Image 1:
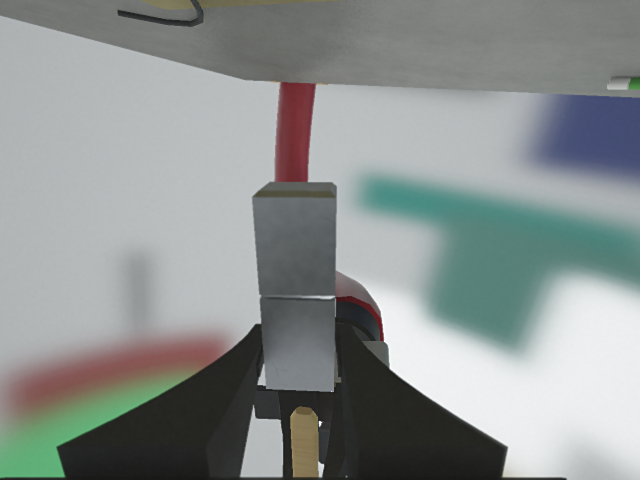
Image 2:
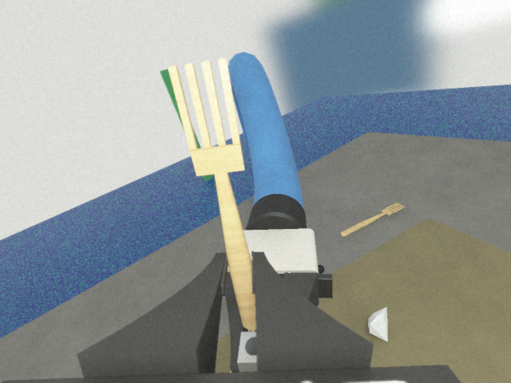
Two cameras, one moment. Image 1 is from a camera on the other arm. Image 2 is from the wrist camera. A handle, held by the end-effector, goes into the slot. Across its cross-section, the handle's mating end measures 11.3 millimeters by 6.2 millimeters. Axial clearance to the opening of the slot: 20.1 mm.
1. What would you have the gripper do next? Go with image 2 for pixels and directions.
Twist the handle 5° clockwise, as seen from its rear end. Then slide it straight in.

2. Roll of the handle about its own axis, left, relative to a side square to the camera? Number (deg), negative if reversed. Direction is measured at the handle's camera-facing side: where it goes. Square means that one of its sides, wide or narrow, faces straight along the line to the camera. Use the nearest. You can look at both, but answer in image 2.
11
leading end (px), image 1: (303, 410)
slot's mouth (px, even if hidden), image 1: (302, 372)
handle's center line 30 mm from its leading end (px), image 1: (305, 464)
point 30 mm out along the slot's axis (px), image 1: (304, 431)
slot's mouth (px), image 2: (258, 345)
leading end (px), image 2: (253, 327)
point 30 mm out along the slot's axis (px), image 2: (251, 314)
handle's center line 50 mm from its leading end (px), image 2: (239, 261)
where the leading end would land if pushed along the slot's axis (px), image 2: (258, 347)
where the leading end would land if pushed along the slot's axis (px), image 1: (302, 370)
